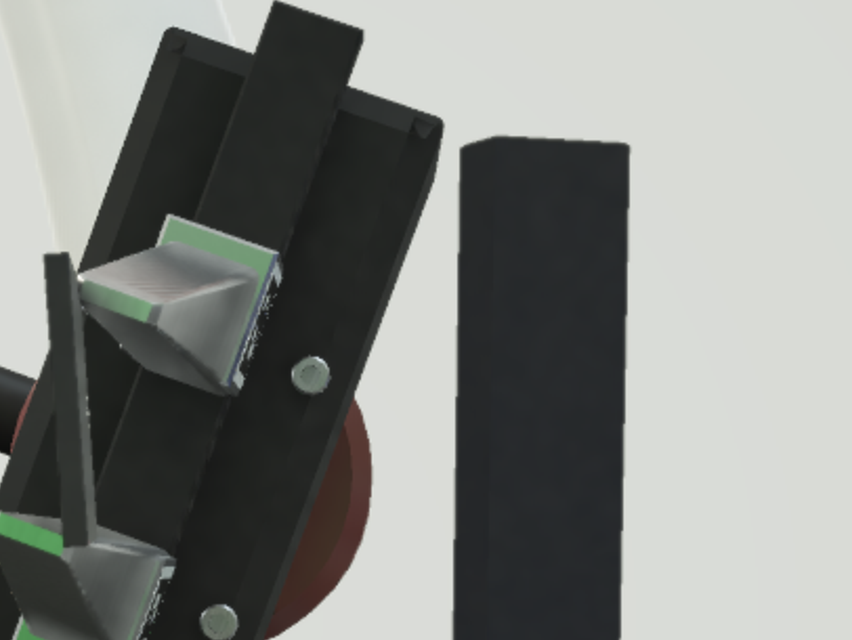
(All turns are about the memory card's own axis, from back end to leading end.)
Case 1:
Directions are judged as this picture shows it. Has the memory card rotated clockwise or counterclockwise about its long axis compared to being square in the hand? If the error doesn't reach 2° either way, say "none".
counterclockwise

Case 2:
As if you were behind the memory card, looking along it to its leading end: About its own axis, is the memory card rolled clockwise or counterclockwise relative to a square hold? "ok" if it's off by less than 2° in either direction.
clockwise

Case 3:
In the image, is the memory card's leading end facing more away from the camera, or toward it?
toward

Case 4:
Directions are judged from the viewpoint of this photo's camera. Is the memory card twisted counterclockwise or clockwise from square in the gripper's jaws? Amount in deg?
counterclockwise, 24.0°
